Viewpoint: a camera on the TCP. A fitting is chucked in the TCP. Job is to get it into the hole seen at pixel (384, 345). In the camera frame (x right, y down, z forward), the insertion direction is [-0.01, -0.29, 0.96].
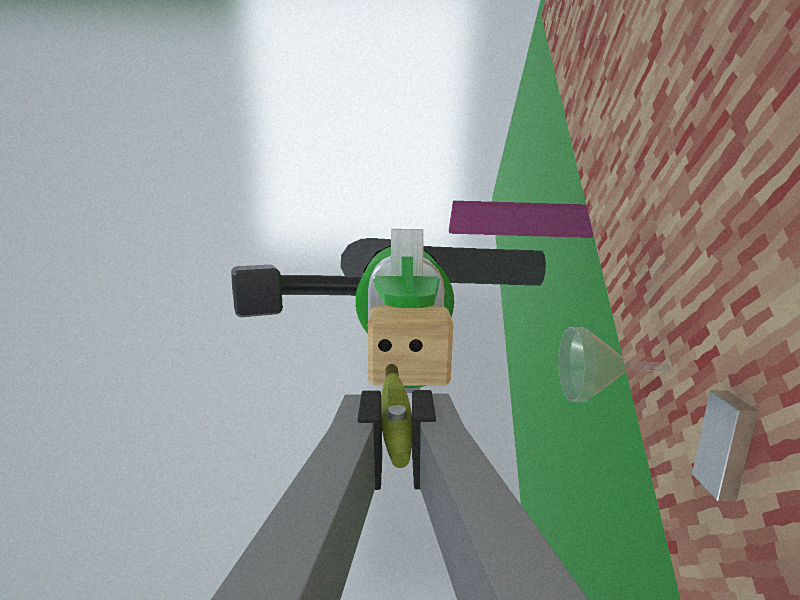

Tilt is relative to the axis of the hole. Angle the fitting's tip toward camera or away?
toward

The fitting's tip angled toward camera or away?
away

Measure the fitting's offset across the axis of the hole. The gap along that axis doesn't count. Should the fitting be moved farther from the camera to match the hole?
No

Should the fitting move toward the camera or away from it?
toward

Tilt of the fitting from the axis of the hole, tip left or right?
left

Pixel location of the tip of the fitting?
(391, 369)

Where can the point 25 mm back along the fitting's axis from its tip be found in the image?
(394, 402)

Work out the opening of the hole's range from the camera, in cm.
17.5 cm

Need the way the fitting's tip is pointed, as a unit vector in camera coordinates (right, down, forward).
[-0.06, -0.26, 0.96]

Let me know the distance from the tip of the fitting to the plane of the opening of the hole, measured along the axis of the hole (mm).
10.5

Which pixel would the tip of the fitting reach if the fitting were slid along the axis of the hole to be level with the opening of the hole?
(391, 357)
